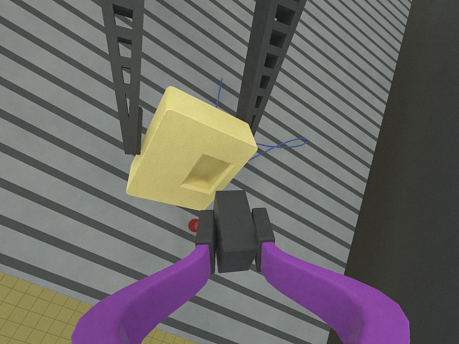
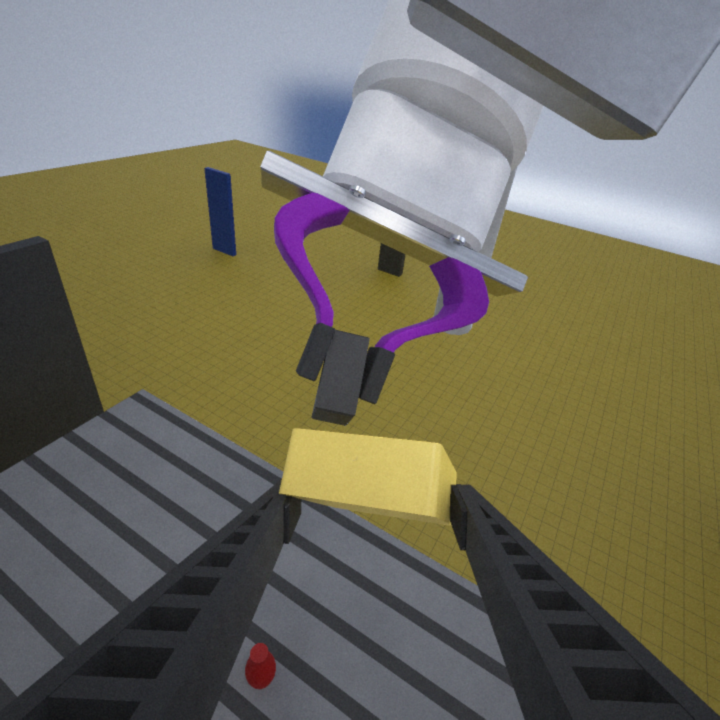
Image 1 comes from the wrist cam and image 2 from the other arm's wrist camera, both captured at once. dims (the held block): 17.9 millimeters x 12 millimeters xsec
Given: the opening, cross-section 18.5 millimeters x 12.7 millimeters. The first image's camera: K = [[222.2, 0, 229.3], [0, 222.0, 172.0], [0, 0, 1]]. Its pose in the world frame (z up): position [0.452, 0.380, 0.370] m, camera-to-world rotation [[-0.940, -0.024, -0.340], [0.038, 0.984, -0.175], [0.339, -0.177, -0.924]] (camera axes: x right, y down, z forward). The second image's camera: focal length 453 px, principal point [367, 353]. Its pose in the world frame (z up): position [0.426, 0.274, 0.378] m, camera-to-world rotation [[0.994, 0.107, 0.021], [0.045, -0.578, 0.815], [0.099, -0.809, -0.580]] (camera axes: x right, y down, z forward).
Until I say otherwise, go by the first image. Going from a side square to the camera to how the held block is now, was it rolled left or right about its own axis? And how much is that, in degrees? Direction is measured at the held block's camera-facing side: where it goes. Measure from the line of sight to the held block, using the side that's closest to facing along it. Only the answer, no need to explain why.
Right, 14°
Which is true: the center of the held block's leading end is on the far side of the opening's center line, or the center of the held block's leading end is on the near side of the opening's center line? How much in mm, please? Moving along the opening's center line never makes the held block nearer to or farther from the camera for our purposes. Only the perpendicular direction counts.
Far side, 9 mm
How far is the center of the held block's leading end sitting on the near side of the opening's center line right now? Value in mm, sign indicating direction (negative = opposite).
-9
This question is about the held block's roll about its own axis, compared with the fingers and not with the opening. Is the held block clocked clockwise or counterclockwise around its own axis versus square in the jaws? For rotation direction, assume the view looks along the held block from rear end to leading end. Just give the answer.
Clockwise
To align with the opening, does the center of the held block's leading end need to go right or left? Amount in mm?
Left, 7 mm
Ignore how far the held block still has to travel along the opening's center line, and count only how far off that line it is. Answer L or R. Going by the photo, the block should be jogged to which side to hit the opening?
L
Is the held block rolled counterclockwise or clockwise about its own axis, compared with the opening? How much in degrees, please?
Counterclockwise, 25°
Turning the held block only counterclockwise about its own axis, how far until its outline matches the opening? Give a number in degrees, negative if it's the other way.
-25
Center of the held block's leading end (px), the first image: [227, 203]
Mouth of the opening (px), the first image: [206, 175]
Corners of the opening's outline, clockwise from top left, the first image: [204, 156], [230, 166], [209, 192], [183, 185]
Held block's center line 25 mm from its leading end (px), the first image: [237, 259]
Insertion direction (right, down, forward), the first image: [-0.16, -0.72, 0.68]
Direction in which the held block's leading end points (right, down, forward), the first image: [-0.15, -0.70, 0.70]
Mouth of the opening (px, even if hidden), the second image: [357, 449]
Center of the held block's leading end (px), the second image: [331, 418]
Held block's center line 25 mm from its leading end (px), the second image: [347, 344]
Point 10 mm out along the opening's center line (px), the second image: [363, 416]
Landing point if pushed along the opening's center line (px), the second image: [326, 447]
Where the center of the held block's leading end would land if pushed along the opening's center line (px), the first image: [224, 186]
